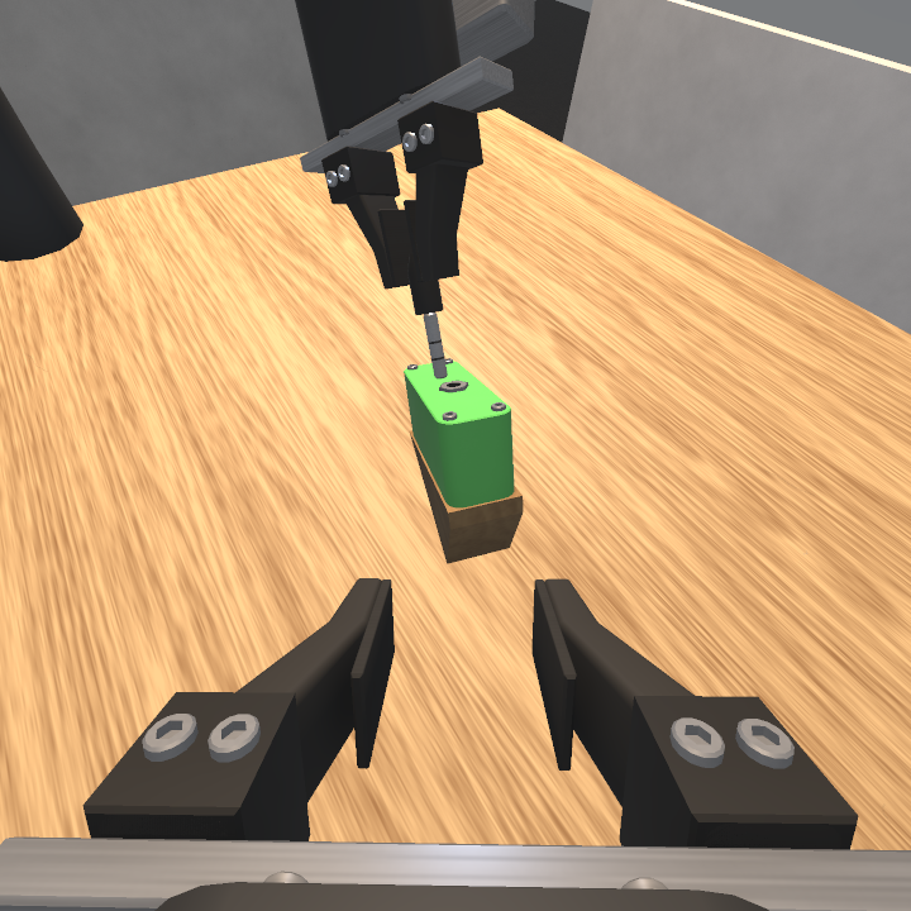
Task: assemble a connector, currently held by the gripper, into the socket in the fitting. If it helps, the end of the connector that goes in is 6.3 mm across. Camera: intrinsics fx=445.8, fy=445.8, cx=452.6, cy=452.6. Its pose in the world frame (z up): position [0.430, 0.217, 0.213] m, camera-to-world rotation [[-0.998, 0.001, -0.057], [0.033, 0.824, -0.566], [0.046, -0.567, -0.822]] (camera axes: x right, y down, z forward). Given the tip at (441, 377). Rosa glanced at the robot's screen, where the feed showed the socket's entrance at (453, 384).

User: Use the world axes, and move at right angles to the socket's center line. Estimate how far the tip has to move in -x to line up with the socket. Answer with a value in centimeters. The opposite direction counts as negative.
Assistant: 0.53
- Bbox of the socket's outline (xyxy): [446, 382, 460, 387]
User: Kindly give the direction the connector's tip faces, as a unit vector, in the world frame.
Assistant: [-0.19, 0.57, -0.80]
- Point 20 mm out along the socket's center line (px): (449, 342)
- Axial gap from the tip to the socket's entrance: 0.28 cm
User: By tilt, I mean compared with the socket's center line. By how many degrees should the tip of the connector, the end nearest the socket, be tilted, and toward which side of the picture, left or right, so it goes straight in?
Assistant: 4.0° to the left
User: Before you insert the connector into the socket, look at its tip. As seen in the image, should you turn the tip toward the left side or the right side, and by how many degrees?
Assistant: The left side, 4.0 degrees
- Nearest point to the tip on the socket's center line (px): (453, 379)
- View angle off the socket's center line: 72.5 degrees
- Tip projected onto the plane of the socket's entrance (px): (442, 383)
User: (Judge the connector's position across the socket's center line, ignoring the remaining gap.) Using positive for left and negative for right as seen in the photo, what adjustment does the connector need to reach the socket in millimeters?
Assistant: -5.4 mm
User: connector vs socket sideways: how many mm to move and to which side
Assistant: 5.4 mm, right
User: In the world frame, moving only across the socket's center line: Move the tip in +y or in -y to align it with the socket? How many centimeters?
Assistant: +y, 0.33 cm
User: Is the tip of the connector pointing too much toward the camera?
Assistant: Yes
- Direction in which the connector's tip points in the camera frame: [0.17, 0.92, 0.35]
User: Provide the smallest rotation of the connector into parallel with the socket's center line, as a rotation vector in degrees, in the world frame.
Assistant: [-6, -4, -1]
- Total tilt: 6.9 degrees
